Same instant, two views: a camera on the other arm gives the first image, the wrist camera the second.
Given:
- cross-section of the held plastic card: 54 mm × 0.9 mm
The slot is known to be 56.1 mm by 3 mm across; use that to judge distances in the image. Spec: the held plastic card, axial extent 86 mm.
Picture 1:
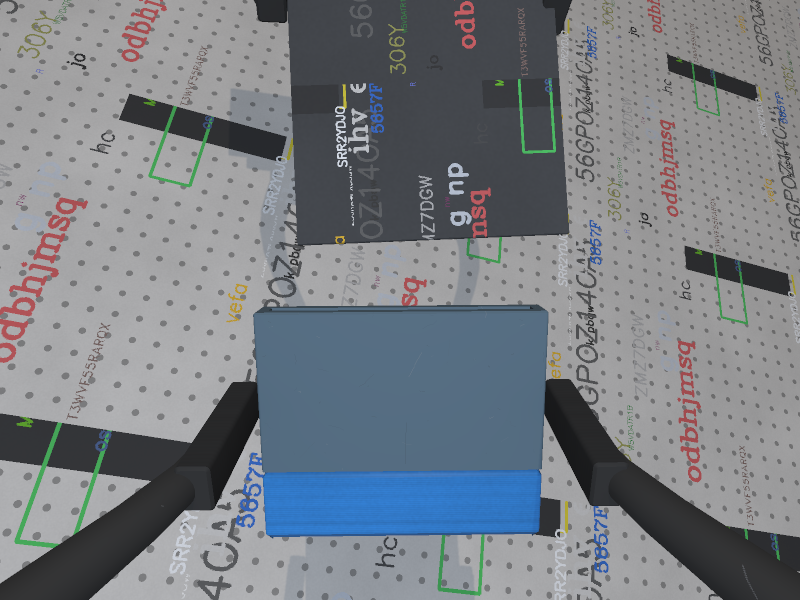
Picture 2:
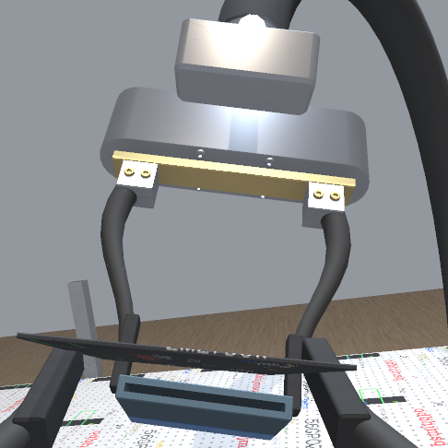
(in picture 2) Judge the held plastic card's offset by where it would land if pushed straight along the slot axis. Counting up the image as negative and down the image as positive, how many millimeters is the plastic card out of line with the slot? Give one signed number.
-7 mm
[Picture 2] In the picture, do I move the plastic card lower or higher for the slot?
Move it lower in the picture.
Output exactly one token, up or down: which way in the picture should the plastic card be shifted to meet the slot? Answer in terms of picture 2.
down
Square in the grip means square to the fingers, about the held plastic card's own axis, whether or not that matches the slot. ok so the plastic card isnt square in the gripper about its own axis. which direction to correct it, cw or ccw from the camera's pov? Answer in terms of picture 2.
ccw
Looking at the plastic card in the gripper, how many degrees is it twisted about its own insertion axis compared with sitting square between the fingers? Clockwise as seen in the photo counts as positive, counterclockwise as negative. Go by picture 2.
6°
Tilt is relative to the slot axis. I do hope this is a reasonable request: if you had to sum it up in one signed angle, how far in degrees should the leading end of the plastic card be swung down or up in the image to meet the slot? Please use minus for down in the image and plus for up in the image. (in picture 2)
-14°
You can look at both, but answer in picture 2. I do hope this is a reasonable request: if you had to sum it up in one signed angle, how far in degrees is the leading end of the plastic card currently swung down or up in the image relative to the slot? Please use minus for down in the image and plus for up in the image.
+14°
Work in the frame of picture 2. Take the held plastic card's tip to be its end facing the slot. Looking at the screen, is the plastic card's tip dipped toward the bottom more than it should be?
No
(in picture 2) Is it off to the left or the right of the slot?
left
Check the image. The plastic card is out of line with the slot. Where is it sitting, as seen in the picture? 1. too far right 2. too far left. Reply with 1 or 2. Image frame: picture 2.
2
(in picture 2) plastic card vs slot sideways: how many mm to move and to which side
6 mm, right
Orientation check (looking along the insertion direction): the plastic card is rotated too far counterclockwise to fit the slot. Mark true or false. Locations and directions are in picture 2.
True
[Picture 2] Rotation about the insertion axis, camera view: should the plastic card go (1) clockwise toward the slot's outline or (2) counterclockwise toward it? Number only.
1
